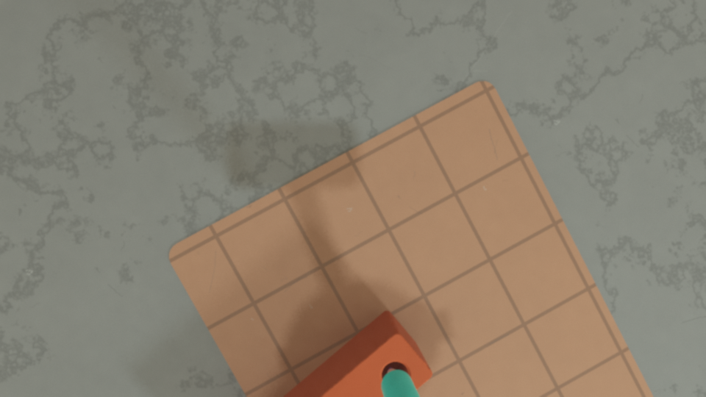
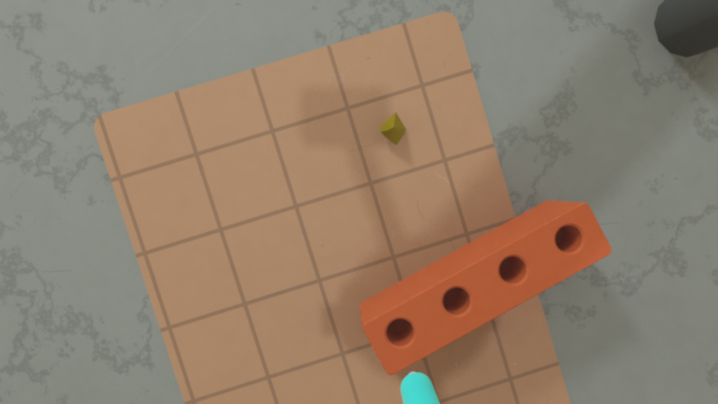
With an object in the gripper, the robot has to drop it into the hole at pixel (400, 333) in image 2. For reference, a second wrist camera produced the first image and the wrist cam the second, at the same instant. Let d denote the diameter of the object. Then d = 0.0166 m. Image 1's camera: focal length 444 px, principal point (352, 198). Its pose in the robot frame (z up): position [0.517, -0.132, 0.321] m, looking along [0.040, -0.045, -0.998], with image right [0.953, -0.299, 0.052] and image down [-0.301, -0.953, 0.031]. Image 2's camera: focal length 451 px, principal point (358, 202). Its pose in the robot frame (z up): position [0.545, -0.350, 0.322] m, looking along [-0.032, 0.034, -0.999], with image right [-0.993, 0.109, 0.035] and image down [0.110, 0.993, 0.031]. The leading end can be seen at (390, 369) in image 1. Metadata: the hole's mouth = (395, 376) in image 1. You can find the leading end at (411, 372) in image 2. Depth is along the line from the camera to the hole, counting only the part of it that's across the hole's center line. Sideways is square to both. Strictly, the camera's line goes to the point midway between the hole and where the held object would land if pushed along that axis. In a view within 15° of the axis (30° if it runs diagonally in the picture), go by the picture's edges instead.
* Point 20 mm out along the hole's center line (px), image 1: (400, 390)
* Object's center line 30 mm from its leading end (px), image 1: (400, 393)
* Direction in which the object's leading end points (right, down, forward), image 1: [-0.08, -0.03, 1.00]
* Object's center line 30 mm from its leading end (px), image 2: (419, 396)
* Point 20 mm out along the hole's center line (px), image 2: (404, 344)
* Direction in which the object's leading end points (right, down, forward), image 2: [-0.01, -0.03, 1.00]
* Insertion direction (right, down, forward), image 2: [-0.04, -0.03, 1.00]
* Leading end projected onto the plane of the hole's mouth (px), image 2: (406, 357)
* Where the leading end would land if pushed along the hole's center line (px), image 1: (385, 354)
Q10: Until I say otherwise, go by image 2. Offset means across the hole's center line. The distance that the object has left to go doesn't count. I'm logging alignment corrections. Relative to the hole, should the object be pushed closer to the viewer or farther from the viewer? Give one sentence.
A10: It should be pushed closer to the viewer.
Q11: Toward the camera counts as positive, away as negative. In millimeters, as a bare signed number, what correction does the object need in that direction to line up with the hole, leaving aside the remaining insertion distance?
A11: 15
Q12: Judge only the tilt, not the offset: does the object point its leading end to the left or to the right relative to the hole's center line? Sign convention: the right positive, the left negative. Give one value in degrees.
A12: 1
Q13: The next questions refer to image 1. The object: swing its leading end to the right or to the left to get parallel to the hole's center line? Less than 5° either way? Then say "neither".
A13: neither
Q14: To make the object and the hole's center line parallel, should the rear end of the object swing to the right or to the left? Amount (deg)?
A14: Left, 2°
